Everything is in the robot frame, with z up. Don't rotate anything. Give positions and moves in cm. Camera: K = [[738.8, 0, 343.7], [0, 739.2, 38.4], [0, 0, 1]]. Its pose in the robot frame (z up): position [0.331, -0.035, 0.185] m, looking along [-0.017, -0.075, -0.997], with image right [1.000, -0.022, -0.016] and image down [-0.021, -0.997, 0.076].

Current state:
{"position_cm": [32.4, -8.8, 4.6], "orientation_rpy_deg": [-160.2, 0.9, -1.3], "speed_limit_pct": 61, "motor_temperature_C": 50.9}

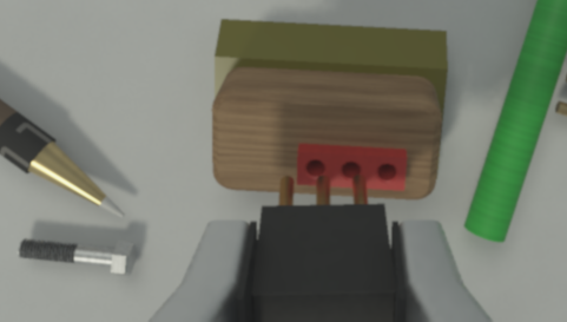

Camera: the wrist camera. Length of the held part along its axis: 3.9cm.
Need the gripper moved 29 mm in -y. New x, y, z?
[32.4, -11.7, 4.6]
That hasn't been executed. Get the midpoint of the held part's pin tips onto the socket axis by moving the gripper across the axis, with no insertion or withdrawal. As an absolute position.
[33.0, -8.6, 4.7]
